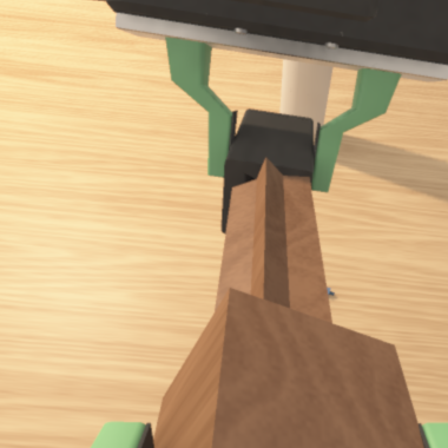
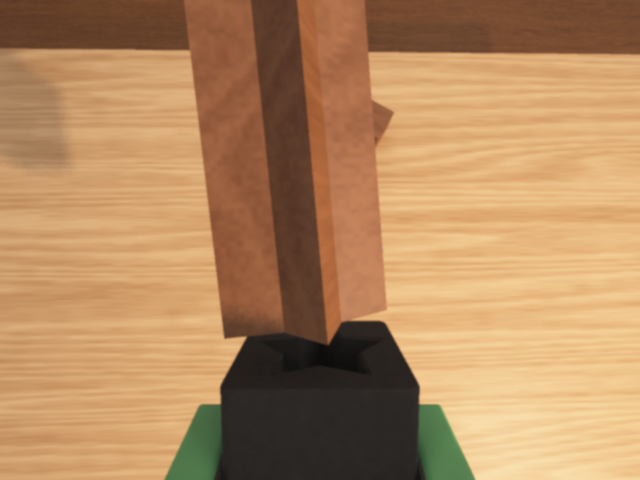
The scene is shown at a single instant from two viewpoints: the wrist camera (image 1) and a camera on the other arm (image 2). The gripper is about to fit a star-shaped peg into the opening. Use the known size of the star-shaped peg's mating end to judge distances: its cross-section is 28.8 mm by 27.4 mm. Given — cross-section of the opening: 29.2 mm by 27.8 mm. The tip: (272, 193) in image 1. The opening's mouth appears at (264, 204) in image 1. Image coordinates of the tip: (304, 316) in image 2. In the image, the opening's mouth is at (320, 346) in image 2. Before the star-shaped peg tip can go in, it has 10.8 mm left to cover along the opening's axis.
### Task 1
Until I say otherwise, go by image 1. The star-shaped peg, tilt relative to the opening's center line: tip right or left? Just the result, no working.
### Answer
Left
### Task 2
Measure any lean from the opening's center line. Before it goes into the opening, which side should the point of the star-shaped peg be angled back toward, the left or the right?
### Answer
It should be angled back toward the right.
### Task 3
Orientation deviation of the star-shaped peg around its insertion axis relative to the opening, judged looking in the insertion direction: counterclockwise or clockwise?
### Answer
clockwise
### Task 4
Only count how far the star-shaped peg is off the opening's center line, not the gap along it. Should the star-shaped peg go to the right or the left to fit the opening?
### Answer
It should go to the left.
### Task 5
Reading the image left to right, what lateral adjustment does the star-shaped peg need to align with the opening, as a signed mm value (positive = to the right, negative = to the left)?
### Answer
-2.3 mm
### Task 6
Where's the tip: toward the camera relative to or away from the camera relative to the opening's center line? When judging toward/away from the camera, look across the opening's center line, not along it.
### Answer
Toward
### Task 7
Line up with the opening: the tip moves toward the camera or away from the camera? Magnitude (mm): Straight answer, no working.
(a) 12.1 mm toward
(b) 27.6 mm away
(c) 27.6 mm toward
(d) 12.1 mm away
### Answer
d
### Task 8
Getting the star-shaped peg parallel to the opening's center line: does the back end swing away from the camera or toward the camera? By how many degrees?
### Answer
0°
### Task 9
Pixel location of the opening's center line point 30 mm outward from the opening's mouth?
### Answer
(256, 248)
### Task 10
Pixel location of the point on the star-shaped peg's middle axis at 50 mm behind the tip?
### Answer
(273, 284)
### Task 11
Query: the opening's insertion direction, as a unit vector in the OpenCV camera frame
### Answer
[0.04, -0.55, 0.83]
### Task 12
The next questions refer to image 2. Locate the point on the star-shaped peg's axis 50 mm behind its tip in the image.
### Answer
(277, 31)
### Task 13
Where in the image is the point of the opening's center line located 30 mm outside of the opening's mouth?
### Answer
(320, 210)
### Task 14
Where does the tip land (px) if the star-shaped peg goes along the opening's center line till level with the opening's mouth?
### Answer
(304, 372)
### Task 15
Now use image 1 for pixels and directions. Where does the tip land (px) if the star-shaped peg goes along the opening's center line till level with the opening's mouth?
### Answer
(275, 179)
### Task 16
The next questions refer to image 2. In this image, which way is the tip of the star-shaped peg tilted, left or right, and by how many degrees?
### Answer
Right, 5 degrees
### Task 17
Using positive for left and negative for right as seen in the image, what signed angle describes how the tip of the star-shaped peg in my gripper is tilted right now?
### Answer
-5°
